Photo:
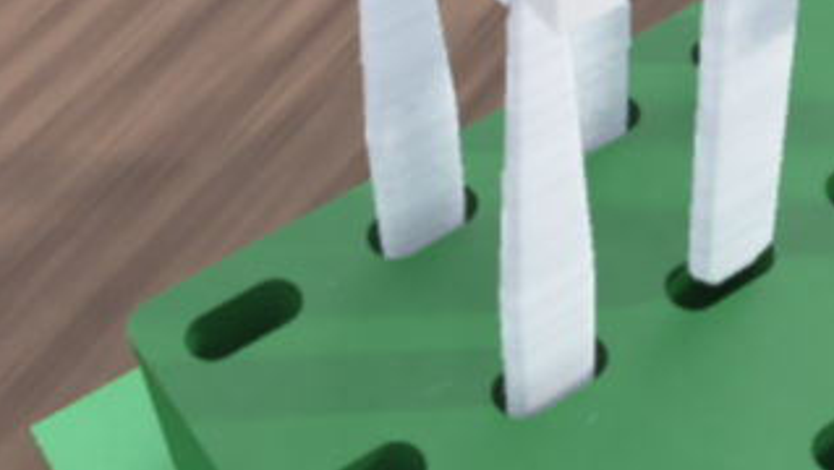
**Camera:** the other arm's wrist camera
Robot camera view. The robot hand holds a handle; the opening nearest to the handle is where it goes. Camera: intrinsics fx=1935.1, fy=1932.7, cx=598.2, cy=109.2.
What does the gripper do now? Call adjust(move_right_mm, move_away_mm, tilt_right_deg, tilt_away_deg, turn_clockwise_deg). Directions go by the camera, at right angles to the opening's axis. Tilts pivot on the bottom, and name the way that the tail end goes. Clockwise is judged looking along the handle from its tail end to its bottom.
adjust(-1.3, 1.2, 0, 0, 0)
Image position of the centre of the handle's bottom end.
(729, 266)
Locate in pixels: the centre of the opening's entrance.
(720, 270)
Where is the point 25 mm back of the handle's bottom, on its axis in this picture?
(737, 164)
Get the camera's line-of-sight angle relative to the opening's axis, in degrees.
34.9
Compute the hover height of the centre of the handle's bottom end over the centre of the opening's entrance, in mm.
3.1
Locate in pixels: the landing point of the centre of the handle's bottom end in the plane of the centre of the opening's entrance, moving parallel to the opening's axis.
(728, 278)
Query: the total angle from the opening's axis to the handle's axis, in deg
0.3
